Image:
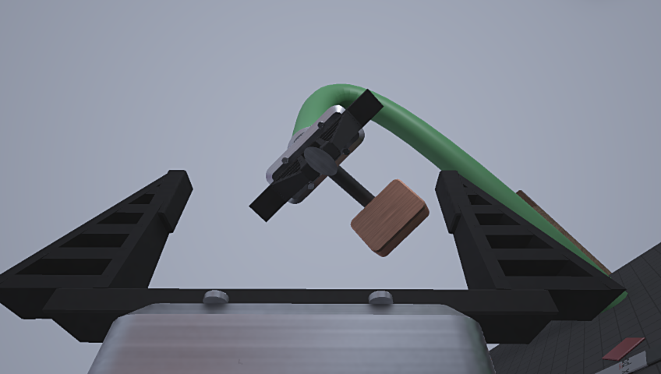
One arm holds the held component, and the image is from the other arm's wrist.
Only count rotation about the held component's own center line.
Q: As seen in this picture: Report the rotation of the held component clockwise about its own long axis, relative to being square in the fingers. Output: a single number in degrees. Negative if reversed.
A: -8

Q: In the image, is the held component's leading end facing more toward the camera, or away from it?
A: Toward
